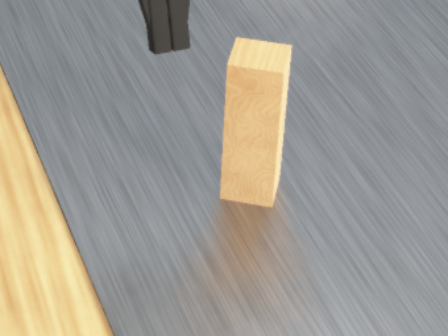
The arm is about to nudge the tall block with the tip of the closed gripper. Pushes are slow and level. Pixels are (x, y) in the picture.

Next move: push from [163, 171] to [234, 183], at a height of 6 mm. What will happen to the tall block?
It slides, and turns counterclockwise by about 10° (seen from above).
